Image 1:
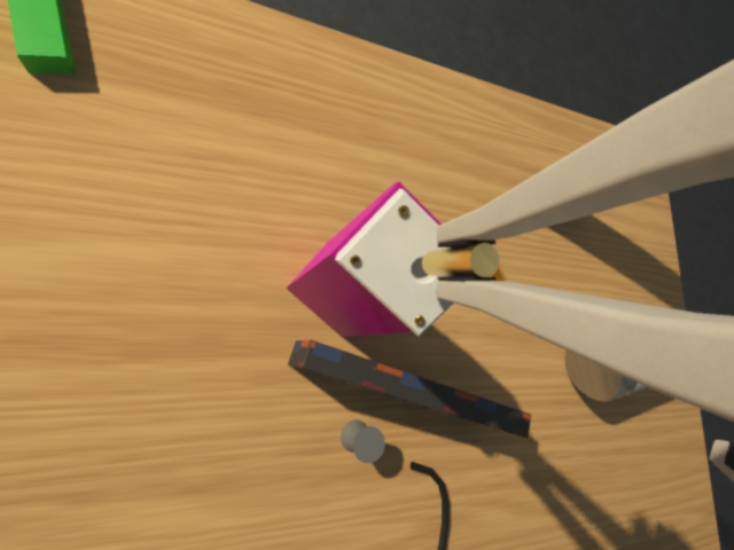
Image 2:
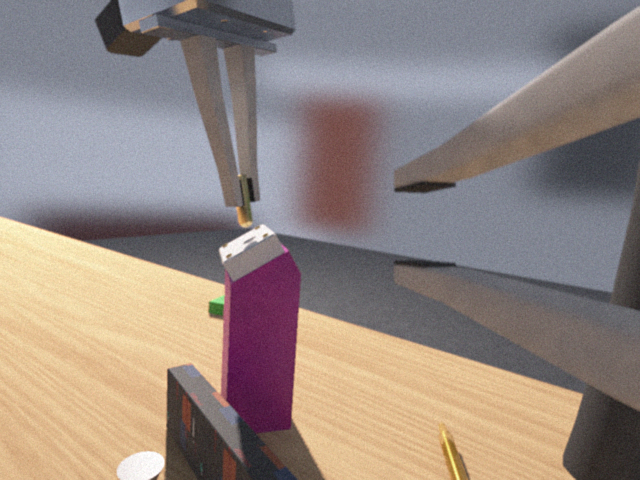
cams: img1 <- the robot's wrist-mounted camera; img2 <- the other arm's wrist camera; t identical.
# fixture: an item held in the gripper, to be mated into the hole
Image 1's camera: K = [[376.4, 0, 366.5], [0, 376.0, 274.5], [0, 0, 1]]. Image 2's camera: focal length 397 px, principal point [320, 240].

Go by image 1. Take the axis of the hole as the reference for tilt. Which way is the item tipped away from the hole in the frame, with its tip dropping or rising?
dropping
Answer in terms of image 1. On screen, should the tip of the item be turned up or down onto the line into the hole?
up
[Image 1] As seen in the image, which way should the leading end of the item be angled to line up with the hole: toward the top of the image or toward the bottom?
top
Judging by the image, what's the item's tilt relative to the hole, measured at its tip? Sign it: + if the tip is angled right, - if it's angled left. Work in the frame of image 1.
-16°
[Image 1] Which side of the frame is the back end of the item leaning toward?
Right
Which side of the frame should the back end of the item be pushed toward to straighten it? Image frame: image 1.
Left
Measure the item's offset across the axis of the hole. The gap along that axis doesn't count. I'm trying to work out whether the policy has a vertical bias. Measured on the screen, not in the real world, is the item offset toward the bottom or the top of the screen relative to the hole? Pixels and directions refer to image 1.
Top
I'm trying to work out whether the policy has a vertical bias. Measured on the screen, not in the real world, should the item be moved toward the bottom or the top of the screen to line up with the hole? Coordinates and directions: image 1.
Bottom
